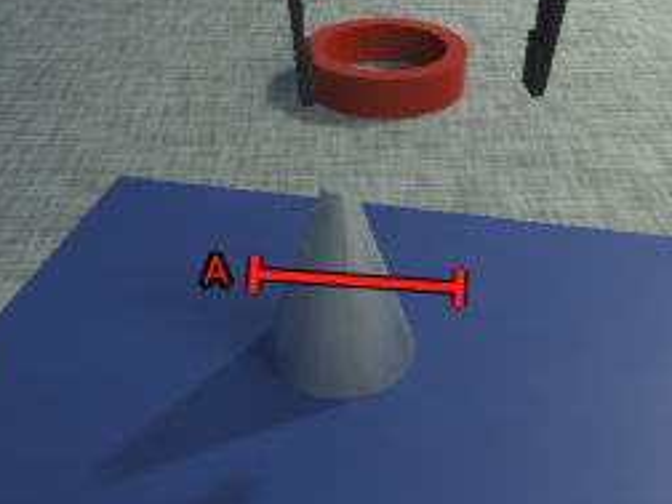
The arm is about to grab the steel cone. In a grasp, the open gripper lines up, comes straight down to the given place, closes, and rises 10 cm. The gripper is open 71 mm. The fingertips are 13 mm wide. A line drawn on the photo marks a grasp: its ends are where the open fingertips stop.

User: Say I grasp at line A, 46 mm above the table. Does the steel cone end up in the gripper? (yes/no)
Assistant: no
